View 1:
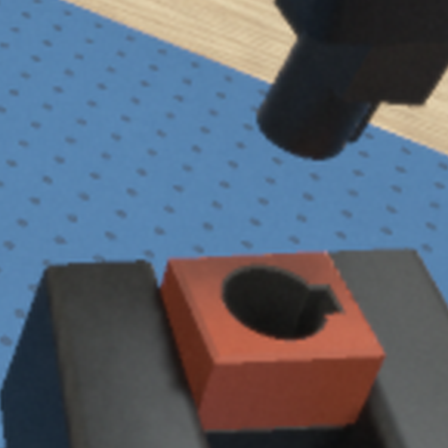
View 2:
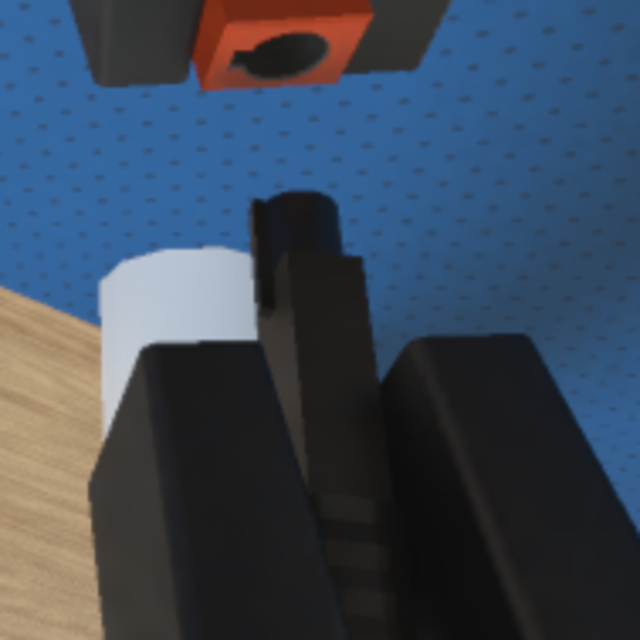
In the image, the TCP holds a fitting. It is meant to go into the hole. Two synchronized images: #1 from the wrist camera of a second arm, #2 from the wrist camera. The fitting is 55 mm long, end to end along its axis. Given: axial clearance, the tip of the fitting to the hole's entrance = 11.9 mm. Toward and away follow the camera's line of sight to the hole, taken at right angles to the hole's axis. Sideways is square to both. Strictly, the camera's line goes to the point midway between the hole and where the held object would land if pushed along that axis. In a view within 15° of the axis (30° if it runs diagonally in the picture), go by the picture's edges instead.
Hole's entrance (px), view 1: [273, 301]
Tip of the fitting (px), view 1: [298, 132]
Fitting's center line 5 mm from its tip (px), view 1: [330, 77]
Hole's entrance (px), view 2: [285, 57]
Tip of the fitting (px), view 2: [299, 207]
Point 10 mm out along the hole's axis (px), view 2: [317, 156]
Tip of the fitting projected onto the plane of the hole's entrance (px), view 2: [263, 89]
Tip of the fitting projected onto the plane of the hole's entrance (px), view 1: [256, 251]
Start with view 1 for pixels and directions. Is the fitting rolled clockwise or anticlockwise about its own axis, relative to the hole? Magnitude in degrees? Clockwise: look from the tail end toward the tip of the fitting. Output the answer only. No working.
1 degree anticlockwise
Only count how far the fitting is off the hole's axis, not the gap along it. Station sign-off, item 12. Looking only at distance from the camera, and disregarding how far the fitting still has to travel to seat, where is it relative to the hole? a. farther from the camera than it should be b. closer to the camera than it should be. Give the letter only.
a
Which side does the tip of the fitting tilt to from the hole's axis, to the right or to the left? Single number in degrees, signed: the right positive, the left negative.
-8
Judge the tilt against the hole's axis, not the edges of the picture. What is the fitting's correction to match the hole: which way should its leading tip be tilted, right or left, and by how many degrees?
Right, 8 degrees
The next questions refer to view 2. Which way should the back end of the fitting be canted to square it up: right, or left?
It should be canted right.
